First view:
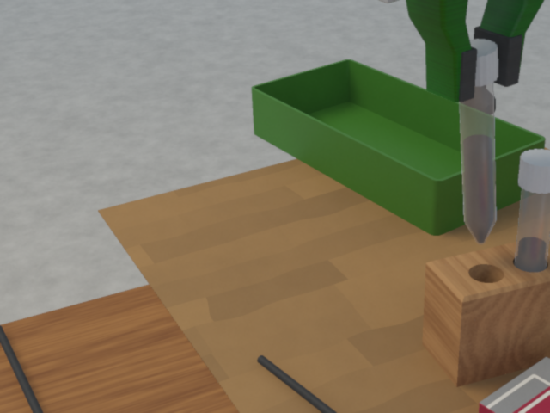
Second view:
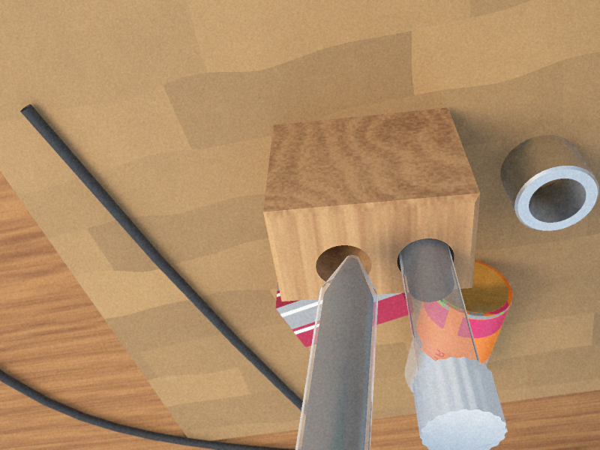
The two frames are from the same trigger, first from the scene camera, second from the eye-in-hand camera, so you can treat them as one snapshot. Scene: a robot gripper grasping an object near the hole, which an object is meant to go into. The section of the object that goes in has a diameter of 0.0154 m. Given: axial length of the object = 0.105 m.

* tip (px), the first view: (480, 242)
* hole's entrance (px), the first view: (486, 273)
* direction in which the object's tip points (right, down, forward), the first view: [0.15, 0.83, 0.53]
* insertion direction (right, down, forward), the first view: [0.04, 0.88, 0.47]
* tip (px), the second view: (352, 259)
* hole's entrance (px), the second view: (343, 266)
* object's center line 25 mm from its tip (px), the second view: (345, 331)
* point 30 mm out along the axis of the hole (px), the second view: (347, 342)
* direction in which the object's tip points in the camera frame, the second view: [0.14, -0.66, 0.74]
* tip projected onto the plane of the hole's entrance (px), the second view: (350, 235)
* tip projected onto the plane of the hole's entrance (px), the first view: (479, 260)
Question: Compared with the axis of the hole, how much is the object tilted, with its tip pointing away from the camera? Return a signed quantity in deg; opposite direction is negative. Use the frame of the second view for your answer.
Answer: -3
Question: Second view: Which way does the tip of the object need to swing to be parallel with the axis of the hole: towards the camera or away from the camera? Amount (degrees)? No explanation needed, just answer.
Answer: away, 3°
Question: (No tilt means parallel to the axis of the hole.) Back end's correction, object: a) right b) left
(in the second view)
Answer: a
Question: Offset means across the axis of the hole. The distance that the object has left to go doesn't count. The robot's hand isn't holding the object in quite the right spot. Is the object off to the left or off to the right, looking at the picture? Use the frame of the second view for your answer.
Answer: It's off to the right.
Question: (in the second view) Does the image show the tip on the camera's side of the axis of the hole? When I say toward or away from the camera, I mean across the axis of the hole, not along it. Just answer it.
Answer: yes
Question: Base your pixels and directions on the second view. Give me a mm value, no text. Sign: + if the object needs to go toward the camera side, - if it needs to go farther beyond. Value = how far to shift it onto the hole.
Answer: -12.0
